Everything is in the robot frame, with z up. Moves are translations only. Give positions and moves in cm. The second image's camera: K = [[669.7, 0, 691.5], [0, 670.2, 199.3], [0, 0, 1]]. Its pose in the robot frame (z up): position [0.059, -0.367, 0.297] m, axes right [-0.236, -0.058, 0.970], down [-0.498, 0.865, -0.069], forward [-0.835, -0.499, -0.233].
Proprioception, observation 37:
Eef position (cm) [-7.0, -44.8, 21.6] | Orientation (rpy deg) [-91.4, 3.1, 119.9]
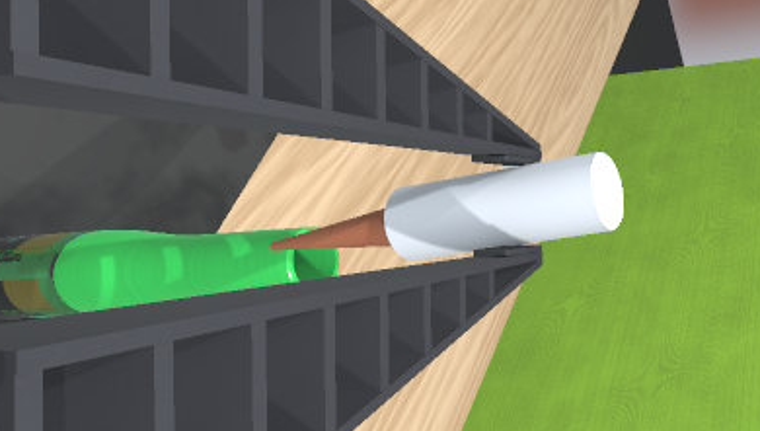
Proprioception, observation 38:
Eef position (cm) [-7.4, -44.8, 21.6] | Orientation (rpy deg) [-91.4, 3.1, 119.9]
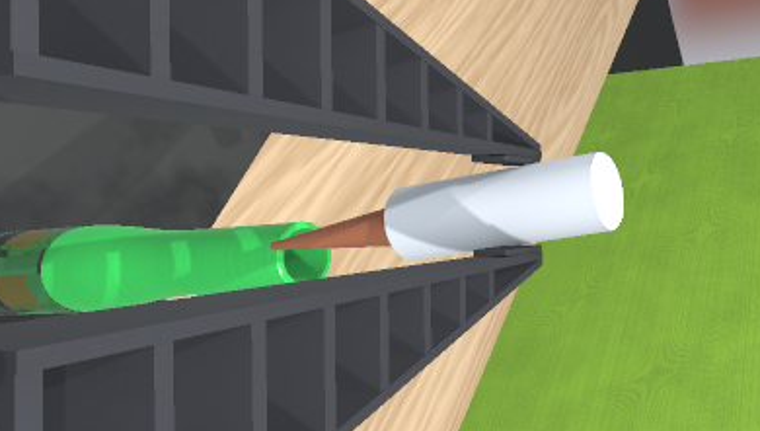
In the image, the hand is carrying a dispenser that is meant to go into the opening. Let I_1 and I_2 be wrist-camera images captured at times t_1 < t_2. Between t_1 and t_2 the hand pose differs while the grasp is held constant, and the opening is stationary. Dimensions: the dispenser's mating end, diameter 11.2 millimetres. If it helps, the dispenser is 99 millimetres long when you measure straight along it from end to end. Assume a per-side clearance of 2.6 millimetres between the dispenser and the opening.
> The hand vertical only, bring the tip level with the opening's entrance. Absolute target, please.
[-7.4, -44.8, 21.5]
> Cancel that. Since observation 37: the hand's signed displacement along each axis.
[-0.4, 0.0, 0.0]
